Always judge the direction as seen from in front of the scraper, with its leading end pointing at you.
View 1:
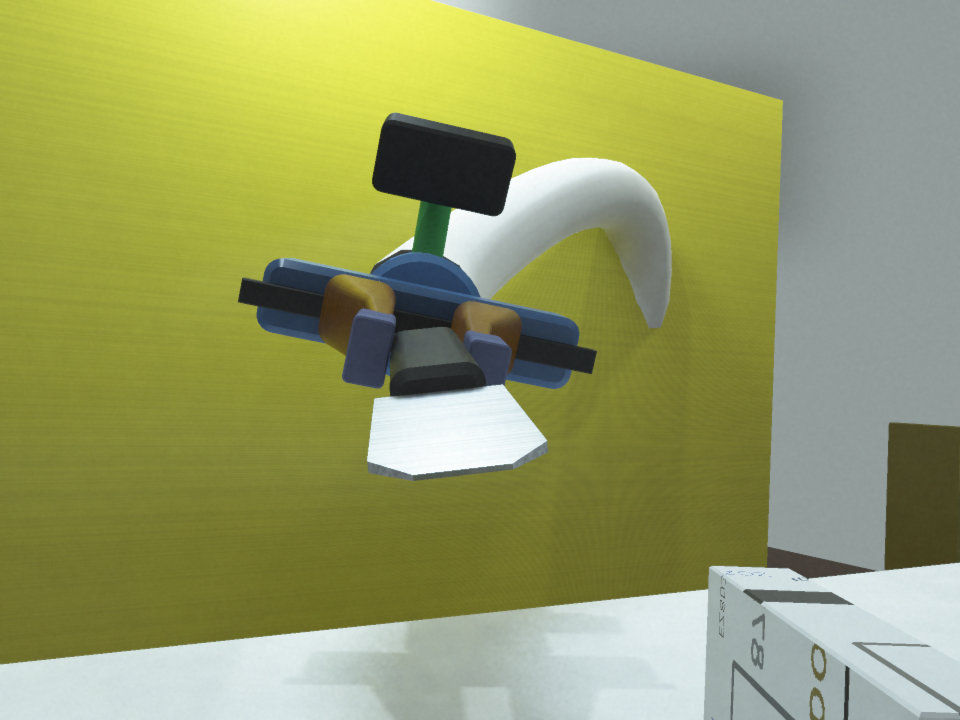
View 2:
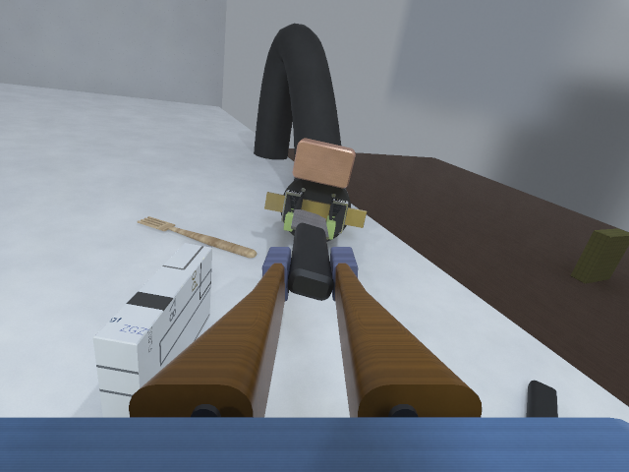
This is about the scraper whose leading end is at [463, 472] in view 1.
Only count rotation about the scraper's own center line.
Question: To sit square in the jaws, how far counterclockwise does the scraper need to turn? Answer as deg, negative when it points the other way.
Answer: -17
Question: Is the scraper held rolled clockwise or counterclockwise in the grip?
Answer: counterclockwise
